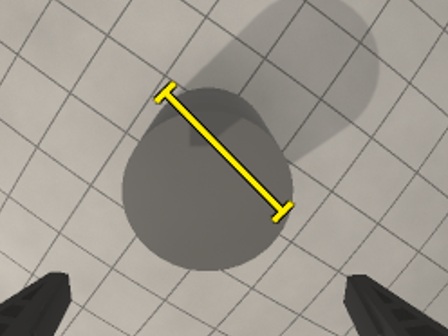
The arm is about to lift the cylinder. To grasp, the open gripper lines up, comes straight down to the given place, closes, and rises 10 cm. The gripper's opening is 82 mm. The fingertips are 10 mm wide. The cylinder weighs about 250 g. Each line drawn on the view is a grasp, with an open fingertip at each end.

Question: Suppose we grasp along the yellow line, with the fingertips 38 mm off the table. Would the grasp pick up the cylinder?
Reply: Yes.
